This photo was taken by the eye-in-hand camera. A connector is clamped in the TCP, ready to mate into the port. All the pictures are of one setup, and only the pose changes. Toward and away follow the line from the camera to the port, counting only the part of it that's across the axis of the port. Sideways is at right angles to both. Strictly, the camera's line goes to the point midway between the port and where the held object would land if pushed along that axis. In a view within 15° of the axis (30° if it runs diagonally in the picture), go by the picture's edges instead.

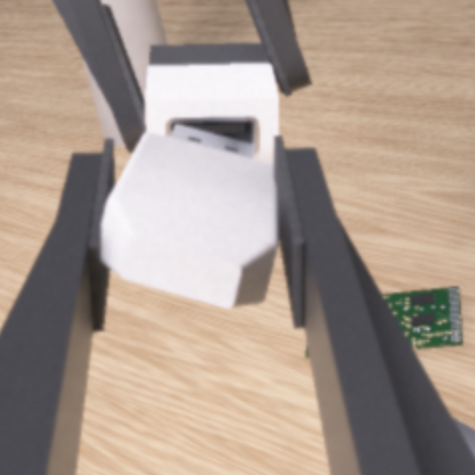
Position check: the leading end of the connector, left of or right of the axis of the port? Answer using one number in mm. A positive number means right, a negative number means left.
-0.2

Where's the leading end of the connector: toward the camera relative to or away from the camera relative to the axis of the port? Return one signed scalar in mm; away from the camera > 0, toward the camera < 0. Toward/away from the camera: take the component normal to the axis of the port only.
-0.1

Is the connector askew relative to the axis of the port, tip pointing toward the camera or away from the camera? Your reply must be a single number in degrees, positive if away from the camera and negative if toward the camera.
12

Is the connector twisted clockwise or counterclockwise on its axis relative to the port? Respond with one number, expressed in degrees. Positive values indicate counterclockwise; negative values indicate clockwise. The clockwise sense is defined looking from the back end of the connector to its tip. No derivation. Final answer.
-14

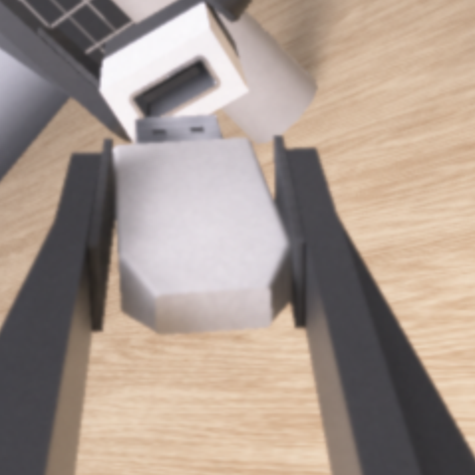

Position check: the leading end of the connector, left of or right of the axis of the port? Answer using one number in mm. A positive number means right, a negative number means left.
-0.4

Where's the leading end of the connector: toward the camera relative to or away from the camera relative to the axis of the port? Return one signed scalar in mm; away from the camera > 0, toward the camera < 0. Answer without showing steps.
1.7

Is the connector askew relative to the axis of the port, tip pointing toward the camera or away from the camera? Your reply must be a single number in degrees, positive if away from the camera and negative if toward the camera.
2

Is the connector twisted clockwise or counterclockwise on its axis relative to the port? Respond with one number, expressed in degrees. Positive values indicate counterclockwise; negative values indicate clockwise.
-29

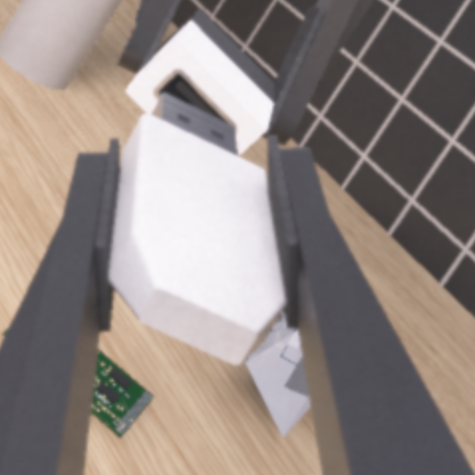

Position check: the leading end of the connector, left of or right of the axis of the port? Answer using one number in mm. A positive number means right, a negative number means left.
0.4

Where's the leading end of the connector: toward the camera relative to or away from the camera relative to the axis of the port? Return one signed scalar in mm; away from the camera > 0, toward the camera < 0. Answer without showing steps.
-2.8

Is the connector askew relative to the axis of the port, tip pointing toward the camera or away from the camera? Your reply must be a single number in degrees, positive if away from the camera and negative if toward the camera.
-2

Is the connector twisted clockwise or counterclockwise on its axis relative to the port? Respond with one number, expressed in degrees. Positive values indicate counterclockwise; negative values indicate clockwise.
16
